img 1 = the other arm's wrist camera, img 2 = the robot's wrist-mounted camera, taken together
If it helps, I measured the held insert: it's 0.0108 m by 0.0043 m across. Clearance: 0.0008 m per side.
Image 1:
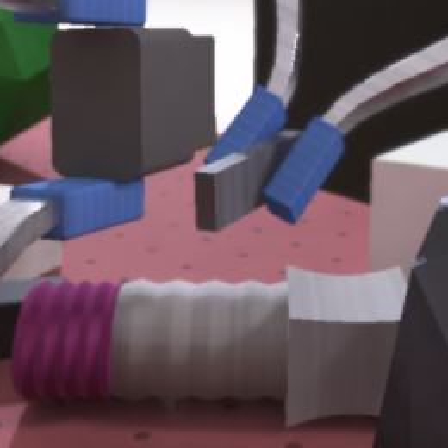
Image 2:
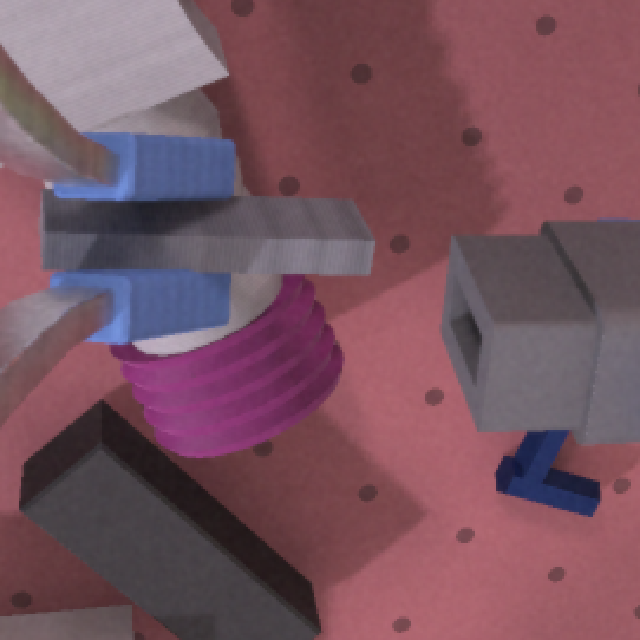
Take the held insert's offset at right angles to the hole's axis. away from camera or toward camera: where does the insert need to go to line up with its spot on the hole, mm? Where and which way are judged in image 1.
toward camera, 6.0 mm
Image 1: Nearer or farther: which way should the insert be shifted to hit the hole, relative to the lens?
Nearer
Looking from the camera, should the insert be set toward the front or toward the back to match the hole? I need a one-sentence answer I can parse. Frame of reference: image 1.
It should be set toward the front.
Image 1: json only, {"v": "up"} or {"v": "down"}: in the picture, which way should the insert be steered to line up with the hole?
{"v": "up"}
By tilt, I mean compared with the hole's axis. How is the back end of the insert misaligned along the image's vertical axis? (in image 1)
Tilted up
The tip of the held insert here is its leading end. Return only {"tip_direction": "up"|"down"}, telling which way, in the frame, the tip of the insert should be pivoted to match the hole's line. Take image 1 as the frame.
{"tip_direction": "up"}
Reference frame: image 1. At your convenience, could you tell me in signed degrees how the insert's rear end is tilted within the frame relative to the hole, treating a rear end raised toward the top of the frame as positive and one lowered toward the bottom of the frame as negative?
+3.9°
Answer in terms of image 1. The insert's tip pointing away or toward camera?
away
